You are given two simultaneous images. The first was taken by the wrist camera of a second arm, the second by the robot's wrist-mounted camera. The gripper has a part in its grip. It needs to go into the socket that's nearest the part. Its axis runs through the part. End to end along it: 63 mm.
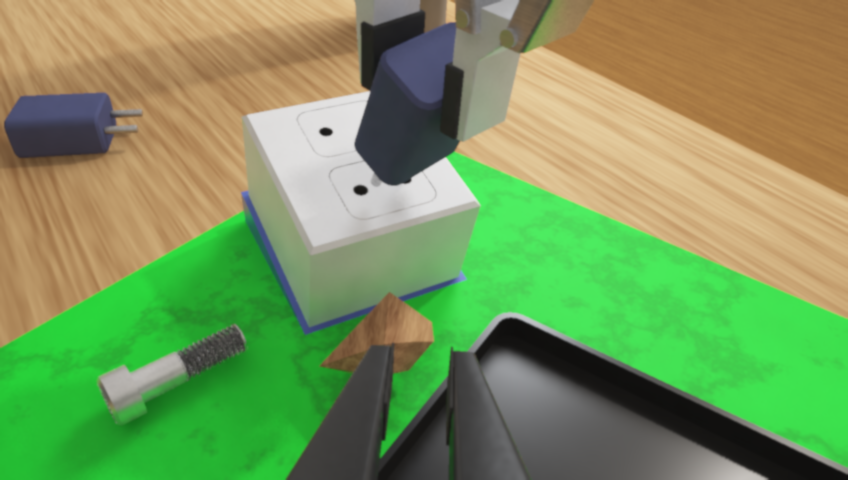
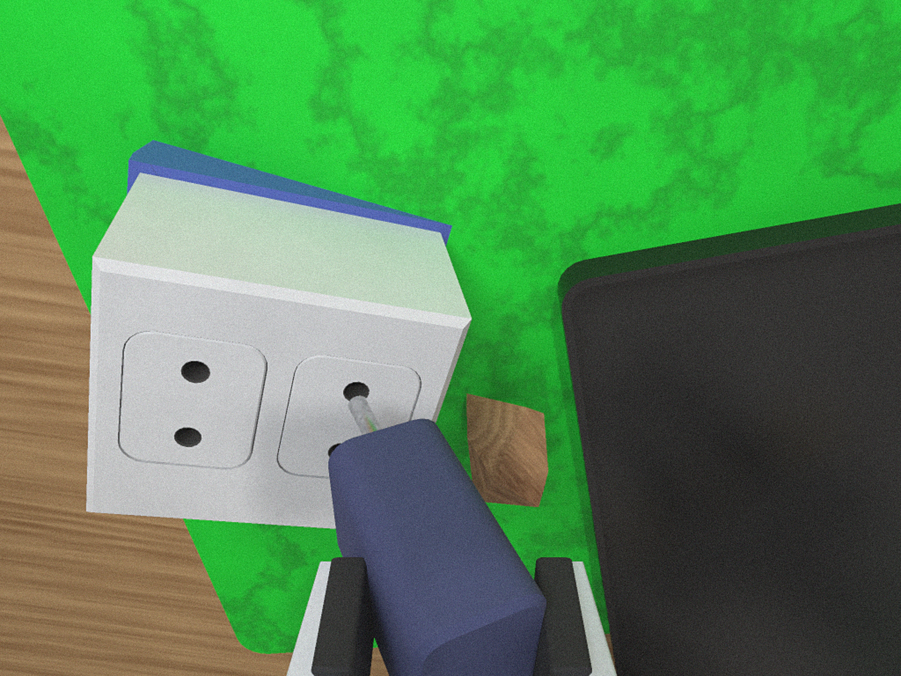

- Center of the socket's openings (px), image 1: [382, 184]
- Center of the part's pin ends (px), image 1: [394, 171]
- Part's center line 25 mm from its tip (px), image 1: [411, 134]
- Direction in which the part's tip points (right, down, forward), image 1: [-0.27, 0.43, 0.86]
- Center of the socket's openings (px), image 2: [348, 423]
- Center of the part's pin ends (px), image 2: [359, 432]
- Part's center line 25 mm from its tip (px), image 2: [398, 511]
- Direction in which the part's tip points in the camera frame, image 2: [-0.42, -0.56, 0.72]
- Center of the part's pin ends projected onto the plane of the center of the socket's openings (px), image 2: [357, 412]
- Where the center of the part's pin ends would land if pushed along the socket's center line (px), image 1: [392, 184]
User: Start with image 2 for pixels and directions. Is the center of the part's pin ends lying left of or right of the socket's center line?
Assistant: Right
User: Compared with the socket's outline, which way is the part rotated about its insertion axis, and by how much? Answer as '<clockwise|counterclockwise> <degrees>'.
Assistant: counterclockwise 16
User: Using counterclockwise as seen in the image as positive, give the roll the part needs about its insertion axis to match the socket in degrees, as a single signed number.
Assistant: -16
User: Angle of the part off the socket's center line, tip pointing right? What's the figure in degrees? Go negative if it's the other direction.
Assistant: -15
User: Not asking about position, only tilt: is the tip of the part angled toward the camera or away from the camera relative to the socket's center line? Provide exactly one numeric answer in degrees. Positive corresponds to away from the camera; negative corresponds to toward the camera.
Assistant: -3
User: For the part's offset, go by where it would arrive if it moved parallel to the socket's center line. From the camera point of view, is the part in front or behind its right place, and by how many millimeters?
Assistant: In front, 3 mm
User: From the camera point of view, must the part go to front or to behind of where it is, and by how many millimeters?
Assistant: To behind, 3 mm
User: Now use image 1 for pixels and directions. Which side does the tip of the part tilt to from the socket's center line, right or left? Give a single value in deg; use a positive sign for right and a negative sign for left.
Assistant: -9
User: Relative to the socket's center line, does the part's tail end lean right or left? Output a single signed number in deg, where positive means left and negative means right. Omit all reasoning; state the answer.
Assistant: -9
